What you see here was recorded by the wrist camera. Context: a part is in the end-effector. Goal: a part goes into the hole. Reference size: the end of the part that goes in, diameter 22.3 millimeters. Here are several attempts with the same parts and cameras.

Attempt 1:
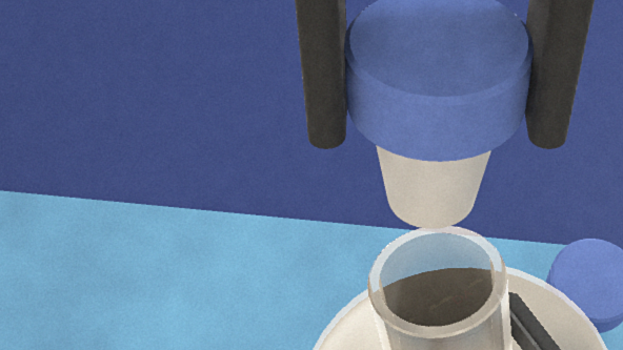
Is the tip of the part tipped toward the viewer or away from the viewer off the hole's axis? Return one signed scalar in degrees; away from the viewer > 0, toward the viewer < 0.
1
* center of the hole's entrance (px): (436, 277)

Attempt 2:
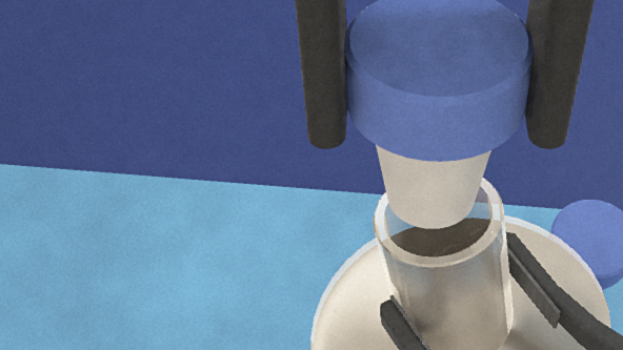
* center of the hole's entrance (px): (437, 213)
